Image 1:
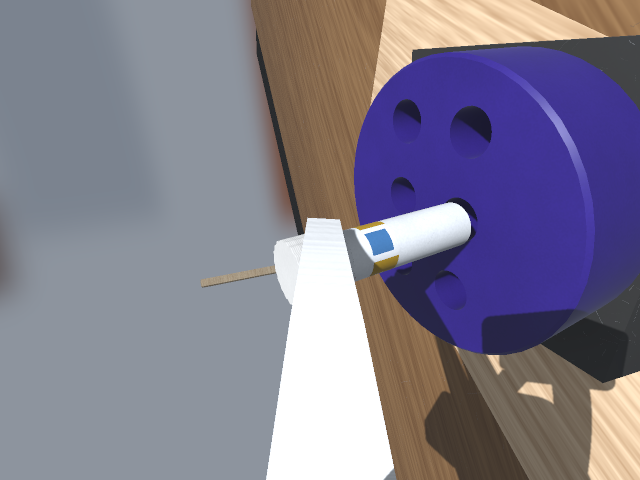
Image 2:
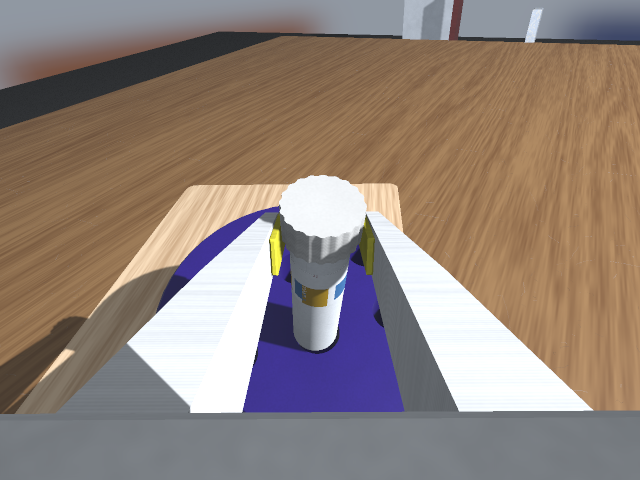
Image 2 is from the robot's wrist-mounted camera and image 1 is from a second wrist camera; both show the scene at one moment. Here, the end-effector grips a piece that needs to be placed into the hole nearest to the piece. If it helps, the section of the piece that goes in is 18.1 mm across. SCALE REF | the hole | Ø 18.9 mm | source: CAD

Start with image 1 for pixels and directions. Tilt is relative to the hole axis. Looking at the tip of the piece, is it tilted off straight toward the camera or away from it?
Away

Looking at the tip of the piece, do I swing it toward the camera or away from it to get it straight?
Toward

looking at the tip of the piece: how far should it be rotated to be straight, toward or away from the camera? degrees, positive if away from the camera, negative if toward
-2°

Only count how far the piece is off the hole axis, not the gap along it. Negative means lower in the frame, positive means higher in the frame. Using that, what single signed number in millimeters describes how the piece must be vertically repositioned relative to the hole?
+0.9 mm

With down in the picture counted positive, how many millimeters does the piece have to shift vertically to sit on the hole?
-0.9 mm

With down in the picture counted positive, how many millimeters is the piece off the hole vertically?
0.9 mm
